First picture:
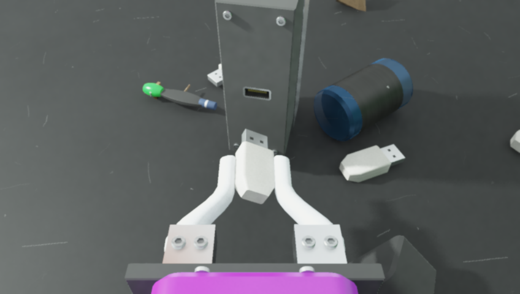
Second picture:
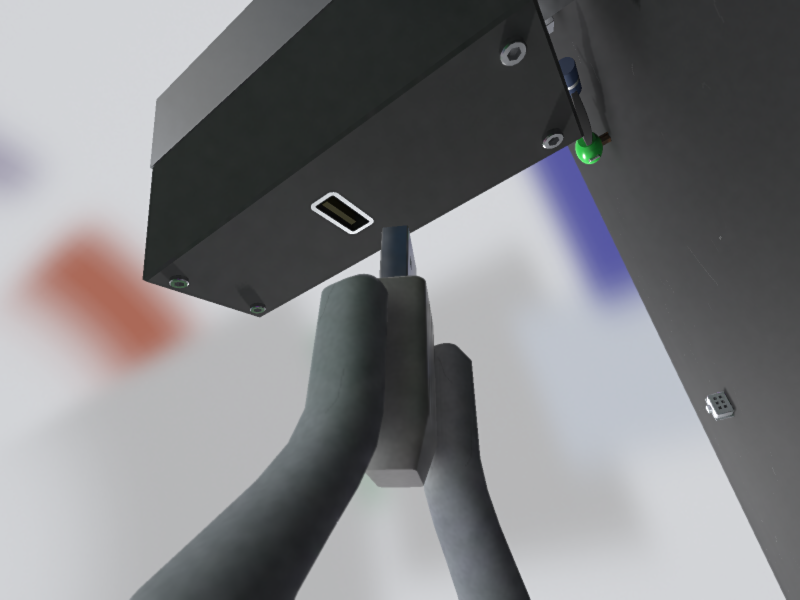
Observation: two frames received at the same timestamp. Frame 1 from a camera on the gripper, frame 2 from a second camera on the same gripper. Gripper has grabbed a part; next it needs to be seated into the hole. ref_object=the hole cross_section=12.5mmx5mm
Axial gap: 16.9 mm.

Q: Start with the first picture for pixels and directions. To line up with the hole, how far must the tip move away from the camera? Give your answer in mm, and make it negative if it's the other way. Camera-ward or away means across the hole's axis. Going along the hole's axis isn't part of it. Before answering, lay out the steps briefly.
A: The first picture: tip at x=254, y=135, hole at x=257, y=93
The second picture: tip at x=400, y=249, hole at x=343, y=214
Let g be the gap along the axis, d the offset away from the first picture's camera, and s the offset to the right in the first picture
s ≈ 5.2 mm
In the first picture it looks 19.9 mm out along the axis: 0.68 g + 0.74 d - 0.02 s = 19.9
In the second picture it looks 7.4 mm out along the axis: 0.78 g - 0.23 d - 0.59 s = 7.4
Solving: g = 16.8 mm, d = 11.6 mm
Answer: -11.6
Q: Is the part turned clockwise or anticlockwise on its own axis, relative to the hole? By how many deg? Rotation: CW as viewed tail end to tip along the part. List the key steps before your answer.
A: Across its tip, its midline runs from x=243, y=131 to x=265, y=139
Matched to the hole, that would run from x=242, y=135 to x=266, y=135
So it's rolled about 26° clockwise
Answer: clockwise, 26°
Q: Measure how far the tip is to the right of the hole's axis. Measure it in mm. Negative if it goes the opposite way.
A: 5.2
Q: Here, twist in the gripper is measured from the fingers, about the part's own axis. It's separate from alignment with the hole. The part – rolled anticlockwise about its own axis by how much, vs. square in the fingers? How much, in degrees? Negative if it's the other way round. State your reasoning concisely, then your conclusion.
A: Across its tip, its midline runs from x=243, y=131 to x=265, y=139
Square in the fingers, that would run from x=242, y=135 to x=266, y=135
So it's rolled about 26° clockwise
Answer: -26
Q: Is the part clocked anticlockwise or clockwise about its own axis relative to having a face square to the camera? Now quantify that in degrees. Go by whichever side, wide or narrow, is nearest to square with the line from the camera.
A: clockwise, 26°
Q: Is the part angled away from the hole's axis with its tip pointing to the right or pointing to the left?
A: left
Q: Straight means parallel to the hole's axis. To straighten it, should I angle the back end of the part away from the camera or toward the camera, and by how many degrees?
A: Away from the camera, 9 degrees
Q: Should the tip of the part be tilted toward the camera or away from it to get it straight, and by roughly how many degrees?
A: Toward the camera, 9°
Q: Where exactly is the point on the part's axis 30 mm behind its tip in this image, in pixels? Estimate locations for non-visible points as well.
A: x=254, y=181
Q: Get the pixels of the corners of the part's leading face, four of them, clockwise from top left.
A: x=245, y=128, x=267, y=136, x=263, y=142, x=241, y=134
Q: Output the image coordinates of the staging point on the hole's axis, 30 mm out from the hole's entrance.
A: x=242, y=136
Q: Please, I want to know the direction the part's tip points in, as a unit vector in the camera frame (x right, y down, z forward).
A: [0.00, -0.68, 0.73]
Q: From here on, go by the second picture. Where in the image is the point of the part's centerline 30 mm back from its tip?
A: x=397, y=412
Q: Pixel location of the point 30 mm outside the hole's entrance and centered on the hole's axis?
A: x=365, y=343
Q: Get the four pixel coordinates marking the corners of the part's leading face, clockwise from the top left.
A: x=381, y=226, x=408, y=224, x=416, y=268, x=393, y=270
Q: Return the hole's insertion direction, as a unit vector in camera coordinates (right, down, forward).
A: [-0.19, -0.87, 0.45]
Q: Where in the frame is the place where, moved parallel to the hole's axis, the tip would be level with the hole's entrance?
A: x=383, y=178
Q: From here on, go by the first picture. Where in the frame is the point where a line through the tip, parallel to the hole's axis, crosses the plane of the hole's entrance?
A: x=261, y=112
